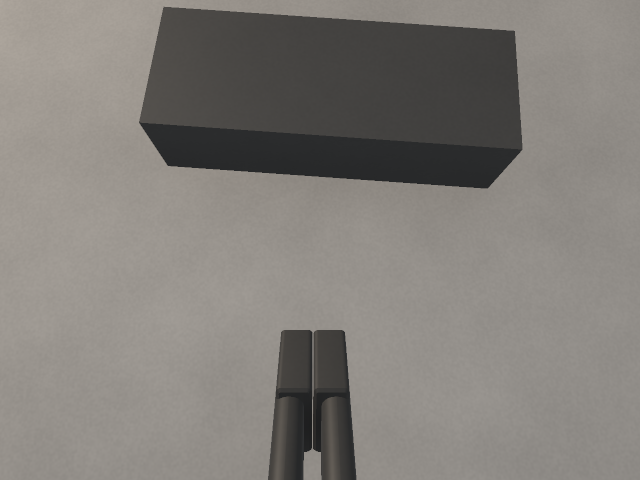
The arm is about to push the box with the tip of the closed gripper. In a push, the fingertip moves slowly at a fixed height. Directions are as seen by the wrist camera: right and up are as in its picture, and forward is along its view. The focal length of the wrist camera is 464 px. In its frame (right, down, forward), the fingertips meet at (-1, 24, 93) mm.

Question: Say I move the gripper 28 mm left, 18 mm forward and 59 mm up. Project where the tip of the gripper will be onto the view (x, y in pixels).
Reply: (195, 94)

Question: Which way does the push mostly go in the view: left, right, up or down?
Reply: up

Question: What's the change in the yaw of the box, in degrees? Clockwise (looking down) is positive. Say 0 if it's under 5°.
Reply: 23

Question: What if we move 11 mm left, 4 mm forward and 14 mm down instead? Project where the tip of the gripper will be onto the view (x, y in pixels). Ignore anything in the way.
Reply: (261, 423)
